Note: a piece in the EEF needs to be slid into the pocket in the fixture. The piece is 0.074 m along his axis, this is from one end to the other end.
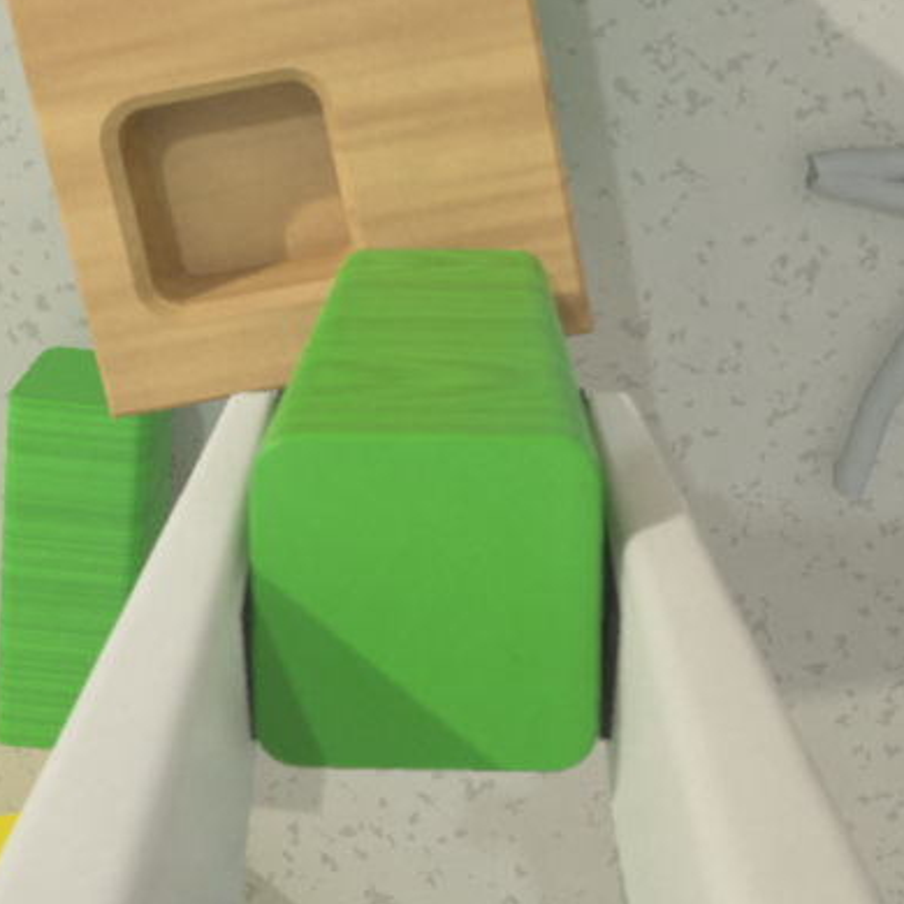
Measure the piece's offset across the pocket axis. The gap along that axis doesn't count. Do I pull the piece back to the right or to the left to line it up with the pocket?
left

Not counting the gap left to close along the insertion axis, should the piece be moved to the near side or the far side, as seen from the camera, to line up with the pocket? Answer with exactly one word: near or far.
near

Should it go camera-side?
Yes.

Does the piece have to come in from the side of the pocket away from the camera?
Yes

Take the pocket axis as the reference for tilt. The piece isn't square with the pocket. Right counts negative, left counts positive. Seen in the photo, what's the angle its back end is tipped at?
2°

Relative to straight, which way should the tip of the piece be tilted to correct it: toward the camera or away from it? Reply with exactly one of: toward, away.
toward

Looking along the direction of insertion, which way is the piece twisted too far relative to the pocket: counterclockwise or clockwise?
clockwise

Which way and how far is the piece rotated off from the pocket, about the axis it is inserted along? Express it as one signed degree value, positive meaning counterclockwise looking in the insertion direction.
-11°
